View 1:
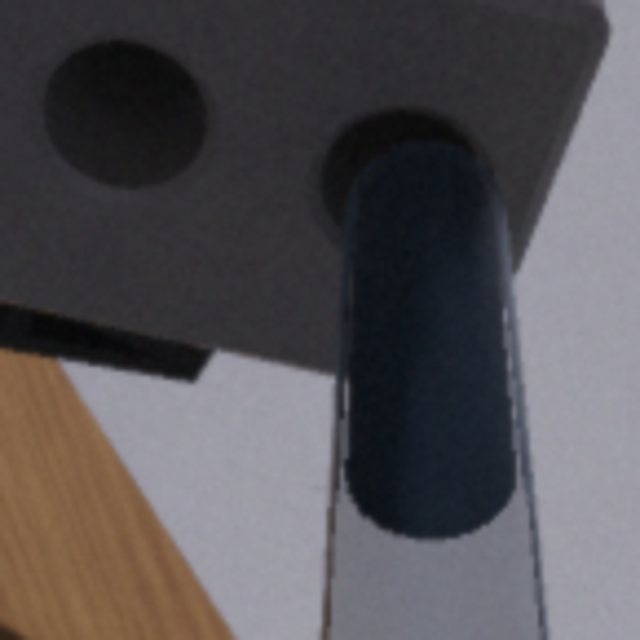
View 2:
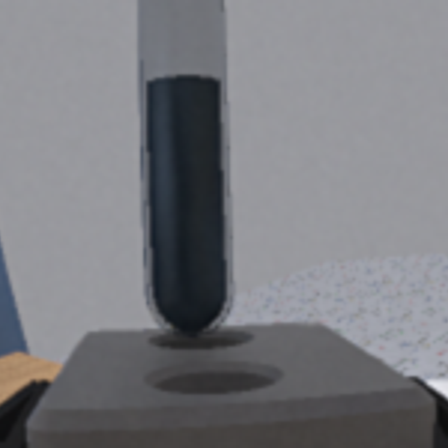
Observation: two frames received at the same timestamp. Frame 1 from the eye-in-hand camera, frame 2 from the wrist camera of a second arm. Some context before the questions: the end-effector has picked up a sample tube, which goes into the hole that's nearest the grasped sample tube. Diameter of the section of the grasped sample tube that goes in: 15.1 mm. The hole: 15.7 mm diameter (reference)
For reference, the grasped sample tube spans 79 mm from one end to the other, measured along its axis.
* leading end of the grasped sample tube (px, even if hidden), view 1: (424, 182)
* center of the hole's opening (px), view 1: (401, 190)
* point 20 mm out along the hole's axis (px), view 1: (401, 308)
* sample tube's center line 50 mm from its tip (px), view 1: (432, 536)
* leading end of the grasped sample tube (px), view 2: (191, 336)
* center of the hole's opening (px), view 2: (200, 338)
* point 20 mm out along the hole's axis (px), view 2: (196, 220)
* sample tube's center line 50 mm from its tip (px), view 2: (182, 46)
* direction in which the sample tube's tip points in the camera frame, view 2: [0.03, 1.00, -0.01]
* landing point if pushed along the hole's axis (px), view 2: (191, 337)
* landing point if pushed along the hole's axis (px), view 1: (424, 182)

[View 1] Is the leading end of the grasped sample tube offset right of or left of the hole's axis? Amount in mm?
right, 2.2 mm

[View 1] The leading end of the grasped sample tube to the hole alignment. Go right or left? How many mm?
left, 2.2 mm

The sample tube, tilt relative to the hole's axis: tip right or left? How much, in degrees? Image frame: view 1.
0.0°

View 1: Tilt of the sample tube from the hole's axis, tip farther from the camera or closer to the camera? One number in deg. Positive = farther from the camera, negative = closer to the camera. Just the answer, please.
0.0

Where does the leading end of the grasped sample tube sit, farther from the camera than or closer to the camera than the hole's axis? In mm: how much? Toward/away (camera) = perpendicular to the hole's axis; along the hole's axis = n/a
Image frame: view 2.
farther, 1.8 mm
